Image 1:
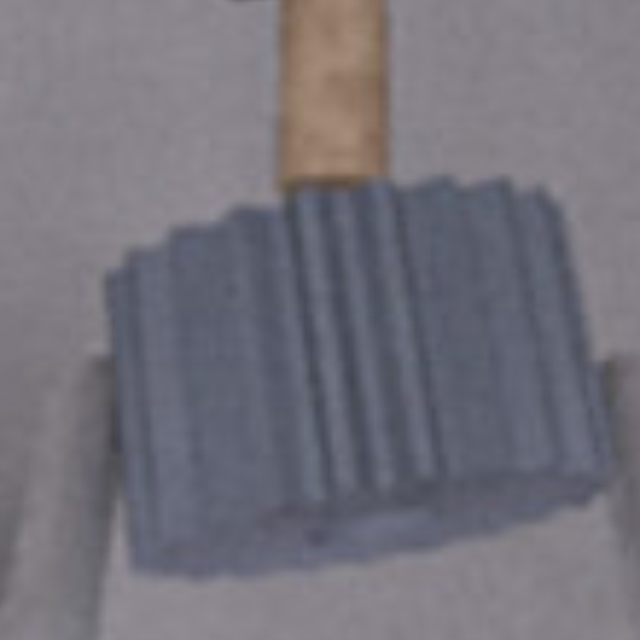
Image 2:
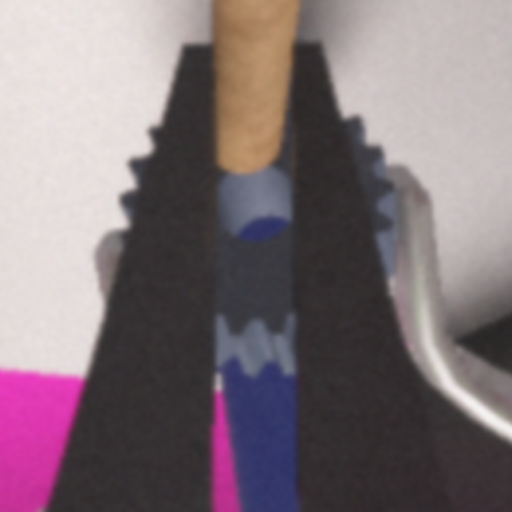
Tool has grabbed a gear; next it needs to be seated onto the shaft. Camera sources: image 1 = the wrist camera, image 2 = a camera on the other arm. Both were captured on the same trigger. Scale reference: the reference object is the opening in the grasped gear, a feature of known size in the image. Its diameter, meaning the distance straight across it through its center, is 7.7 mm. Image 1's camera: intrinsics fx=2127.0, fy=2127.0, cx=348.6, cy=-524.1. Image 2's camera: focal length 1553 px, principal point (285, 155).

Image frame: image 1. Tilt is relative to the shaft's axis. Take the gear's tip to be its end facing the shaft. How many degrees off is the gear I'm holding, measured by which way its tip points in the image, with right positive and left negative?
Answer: -9°
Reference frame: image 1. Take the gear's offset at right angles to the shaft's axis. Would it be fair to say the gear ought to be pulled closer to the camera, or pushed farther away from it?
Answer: pushed
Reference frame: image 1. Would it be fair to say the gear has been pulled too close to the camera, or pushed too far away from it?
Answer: pulled
